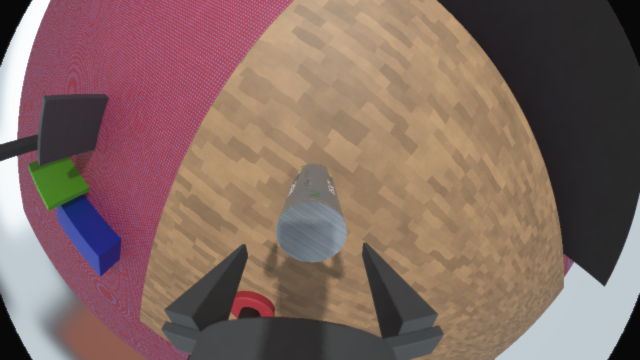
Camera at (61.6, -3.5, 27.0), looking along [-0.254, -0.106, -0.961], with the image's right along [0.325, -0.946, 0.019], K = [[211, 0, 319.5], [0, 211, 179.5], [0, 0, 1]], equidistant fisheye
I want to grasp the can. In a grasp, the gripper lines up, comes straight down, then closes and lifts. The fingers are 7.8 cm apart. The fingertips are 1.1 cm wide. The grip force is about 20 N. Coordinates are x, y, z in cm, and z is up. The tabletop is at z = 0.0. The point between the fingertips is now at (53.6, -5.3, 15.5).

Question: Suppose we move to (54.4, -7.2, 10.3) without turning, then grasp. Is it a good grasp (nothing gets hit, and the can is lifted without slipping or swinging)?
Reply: No

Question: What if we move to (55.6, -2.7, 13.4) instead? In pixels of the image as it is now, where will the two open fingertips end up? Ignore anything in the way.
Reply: (227, 201) and (334, 199)

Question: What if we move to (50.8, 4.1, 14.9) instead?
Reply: (147, 229) and (222, 237)

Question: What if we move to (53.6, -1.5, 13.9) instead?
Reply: (207, 221) and (308, 223)

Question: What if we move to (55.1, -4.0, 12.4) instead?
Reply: (245, 207) and (346, 205)
